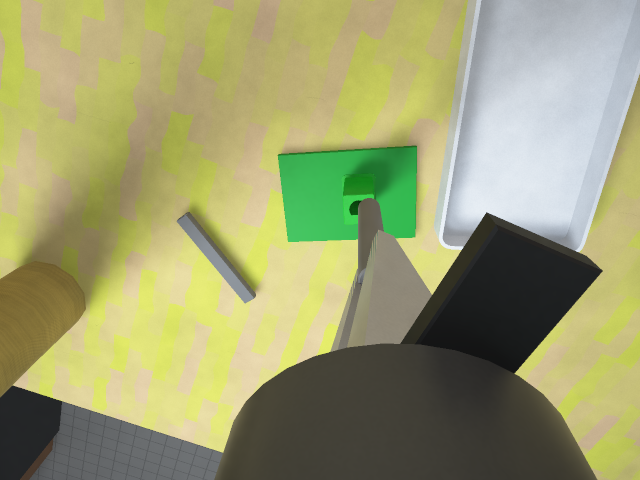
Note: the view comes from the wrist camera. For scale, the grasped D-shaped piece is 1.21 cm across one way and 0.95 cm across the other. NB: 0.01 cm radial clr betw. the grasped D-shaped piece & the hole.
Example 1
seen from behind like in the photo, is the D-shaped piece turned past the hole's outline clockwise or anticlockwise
clockwise
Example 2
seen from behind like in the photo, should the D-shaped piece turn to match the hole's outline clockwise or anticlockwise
anticlockwise
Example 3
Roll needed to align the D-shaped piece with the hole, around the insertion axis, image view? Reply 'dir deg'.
ccw 27.2
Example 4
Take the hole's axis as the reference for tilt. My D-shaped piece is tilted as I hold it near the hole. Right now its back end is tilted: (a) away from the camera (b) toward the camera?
b
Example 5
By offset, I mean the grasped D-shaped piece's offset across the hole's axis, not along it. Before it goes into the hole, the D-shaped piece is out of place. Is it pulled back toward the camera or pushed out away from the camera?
Pulled back
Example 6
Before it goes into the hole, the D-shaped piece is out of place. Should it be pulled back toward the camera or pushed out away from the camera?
Pushed out
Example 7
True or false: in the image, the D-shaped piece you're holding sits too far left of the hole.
False
